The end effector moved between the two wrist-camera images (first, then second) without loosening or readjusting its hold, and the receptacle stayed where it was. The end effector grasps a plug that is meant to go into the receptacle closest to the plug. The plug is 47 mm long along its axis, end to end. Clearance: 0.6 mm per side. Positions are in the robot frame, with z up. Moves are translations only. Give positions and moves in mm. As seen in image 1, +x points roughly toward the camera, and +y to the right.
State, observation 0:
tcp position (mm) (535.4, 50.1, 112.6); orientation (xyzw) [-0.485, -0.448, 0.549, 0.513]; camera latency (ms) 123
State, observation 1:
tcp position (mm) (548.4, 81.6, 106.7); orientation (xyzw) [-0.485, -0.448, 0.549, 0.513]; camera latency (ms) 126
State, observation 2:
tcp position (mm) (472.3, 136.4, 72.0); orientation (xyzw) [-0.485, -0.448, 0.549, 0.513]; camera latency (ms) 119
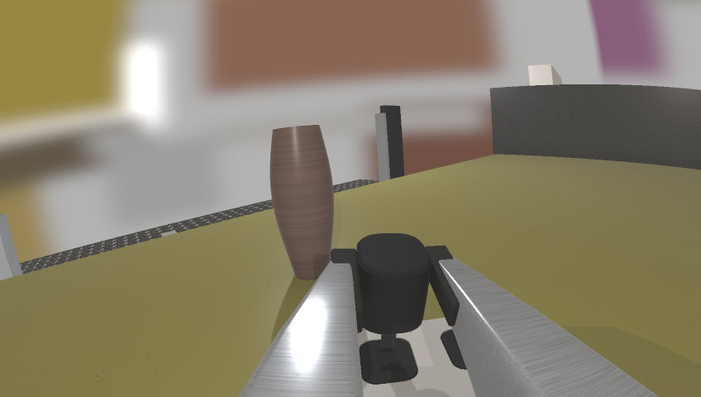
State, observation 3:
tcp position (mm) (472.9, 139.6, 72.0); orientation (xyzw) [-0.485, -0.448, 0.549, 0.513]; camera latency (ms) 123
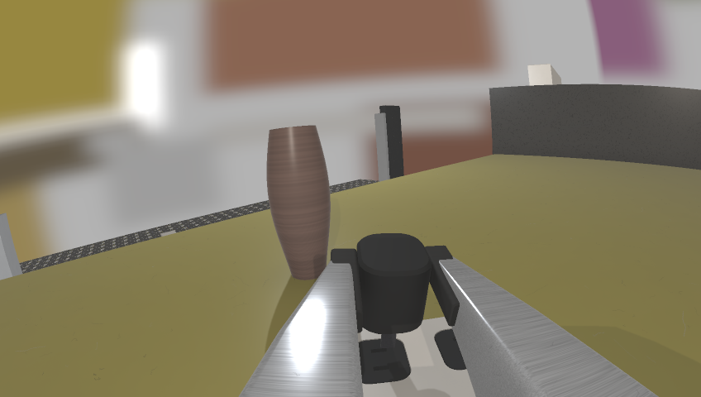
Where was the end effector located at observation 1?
(548.4, 81.6, 106.7)

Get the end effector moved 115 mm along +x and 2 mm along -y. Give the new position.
(587.9, 137.6, 72.0)
